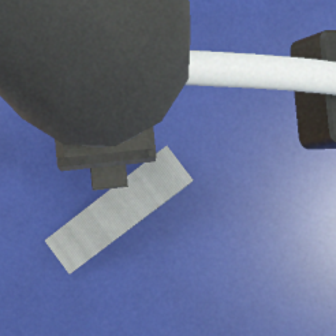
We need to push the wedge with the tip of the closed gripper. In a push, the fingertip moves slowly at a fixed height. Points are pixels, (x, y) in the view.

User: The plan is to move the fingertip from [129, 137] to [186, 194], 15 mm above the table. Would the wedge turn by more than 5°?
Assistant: Yes.
